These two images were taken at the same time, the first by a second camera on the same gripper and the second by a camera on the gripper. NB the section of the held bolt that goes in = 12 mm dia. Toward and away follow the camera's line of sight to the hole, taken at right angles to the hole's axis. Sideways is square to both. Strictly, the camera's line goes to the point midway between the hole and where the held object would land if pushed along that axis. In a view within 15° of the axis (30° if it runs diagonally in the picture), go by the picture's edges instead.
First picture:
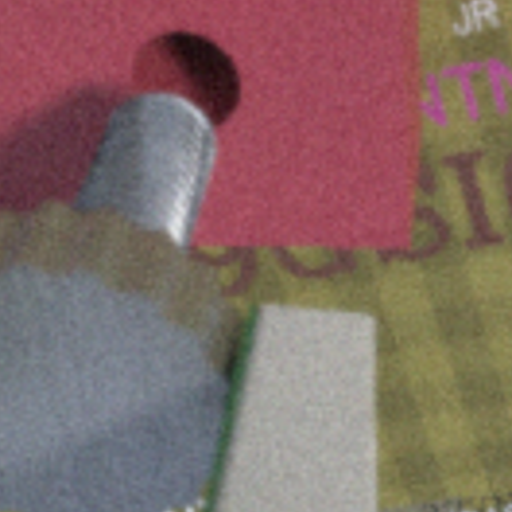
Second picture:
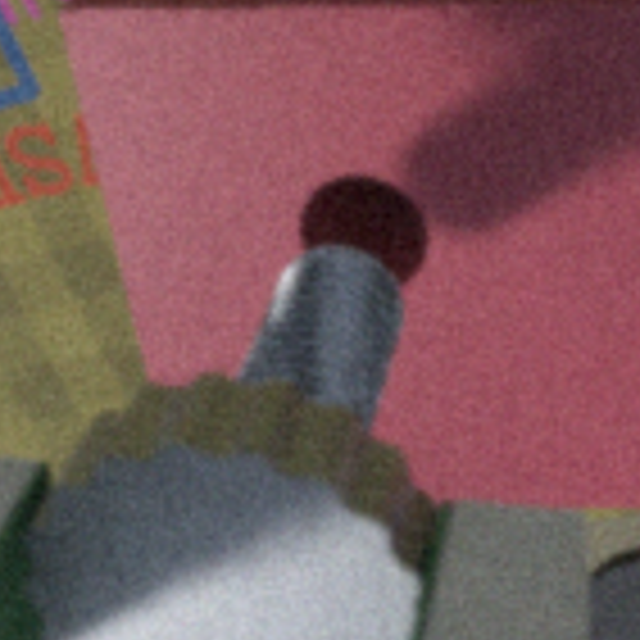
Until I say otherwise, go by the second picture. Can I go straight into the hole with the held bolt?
Yes. It's lined up and straight, so push it straight in.
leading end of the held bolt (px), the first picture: (162, 139)
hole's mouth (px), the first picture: (186, 83)
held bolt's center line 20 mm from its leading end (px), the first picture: (124, 244)
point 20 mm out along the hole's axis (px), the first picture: (152, 176)
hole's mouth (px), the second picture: (364, 236)
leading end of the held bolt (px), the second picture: (342, 301)
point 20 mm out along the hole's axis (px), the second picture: (324, 340)
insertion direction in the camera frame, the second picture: [0.05, -0.64, 0.77]
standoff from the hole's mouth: 13 mm
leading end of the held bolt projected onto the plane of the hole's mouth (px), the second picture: (366, 237)
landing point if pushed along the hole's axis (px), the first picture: (183, 82)
